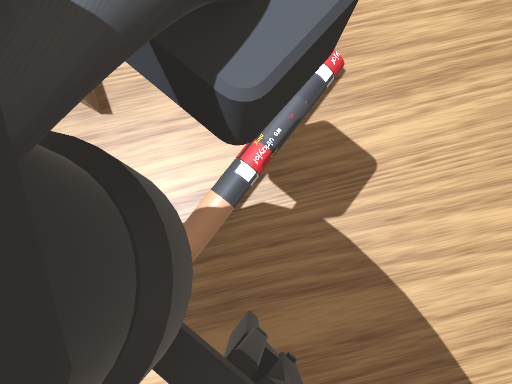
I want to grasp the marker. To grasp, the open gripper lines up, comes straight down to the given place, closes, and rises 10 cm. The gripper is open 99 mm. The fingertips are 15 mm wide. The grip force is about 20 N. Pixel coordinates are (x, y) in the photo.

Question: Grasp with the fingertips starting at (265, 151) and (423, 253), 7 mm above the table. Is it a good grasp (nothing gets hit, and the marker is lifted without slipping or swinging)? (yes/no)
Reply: no
